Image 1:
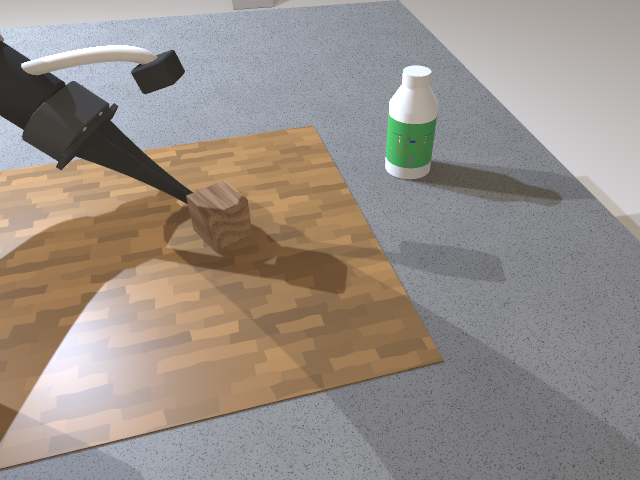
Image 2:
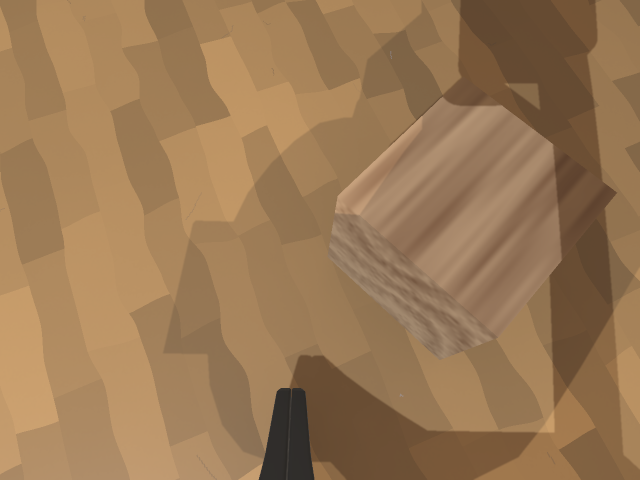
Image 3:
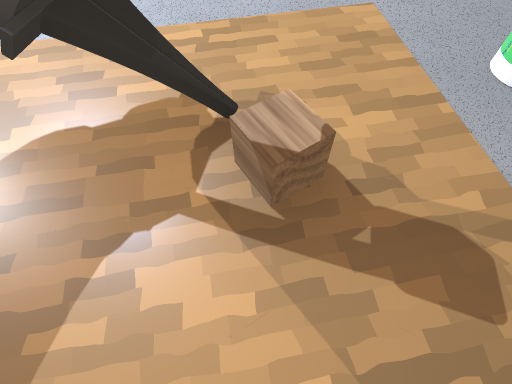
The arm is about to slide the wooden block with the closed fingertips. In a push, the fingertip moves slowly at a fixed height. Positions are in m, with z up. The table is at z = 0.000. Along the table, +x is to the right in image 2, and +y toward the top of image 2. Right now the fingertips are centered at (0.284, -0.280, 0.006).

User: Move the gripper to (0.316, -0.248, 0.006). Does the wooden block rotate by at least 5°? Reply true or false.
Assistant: false

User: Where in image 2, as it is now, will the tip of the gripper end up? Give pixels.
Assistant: (405, 283)
